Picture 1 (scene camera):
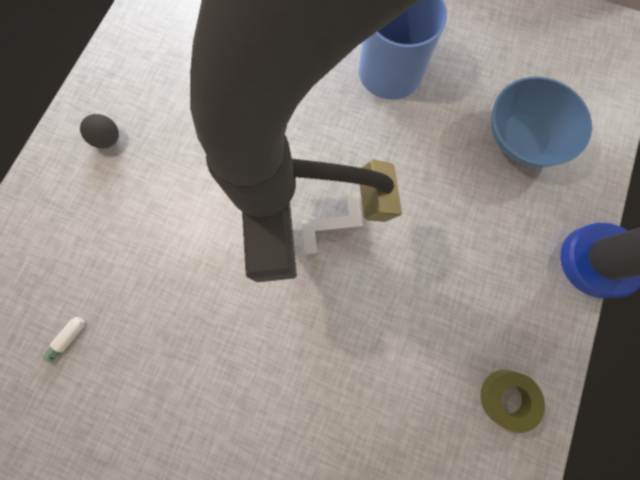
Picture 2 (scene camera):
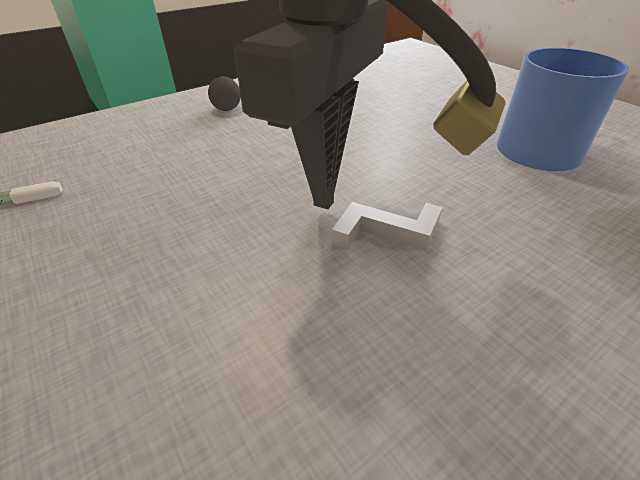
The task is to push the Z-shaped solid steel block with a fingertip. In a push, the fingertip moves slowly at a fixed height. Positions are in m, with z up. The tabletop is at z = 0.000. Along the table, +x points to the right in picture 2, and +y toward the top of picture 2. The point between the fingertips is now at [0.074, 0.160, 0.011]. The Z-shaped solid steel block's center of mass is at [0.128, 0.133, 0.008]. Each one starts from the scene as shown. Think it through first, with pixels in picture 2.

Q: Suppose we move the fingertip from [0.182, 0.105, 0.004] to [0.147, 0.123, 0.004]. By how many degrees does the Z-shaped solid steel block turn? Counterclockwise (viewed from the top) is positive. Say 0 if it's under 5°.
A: Center of mass: [387, 225]
Path: [459, 250] to [412, 236]
The line of the push goes through the center of mass.
That leaves almost no lever to turn it.
Answer: 0

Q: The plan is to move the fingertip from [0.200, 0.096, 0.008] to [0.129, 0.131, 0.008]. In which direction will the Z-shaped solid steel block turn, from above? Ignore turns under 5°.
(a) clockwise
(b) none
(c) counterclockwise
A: Center of mass: [387, 225]
Path: [487, 255] to [389, 226]
Looking along the push, its line passes 0.001 m left of the center of mass.
That leaves almost no lever to turn it.
Answer: b
